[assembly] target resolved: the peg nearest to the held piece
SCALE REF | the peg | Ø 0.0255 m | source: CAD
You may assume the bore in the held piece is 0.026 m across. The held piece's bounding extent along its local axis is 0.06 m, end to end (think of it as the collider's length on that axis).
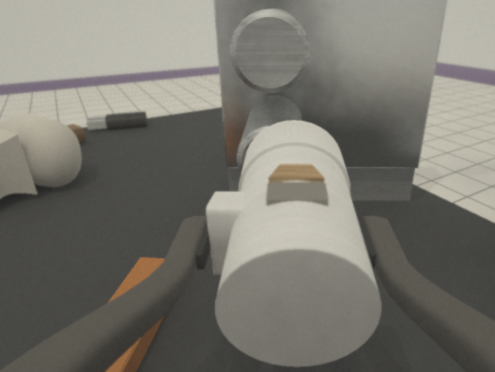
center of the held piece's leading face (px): (293, 166)
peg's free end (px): (271, 162)
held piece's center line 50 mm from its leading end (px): (296, 274)
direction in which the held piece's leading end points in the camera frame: [0.01, -0.46, 0.89]
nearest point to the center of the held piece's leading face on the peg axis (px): (270, 171)
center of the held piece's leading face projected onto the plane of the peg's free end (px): (293, 157)

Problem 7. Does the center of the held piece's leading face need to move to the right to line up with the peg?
no

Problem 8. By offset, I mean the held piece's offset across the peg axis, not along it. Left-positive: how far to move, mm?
7.5 mm

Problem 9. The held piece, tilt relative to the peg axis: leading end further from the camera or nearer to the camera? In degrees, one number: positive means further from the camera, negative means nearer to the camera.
-3

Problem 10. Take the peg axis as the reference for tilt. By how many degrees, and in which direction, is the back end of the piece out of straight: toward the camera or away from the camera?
3°, away from the camera

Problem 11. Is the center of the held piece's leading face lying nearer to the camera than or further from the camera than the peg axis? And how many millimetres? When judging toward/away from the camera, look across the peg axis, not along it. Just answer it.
nearer, 2.1 mm

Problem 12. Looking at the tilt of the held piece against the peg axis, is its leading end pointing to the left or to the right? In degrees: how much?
0°
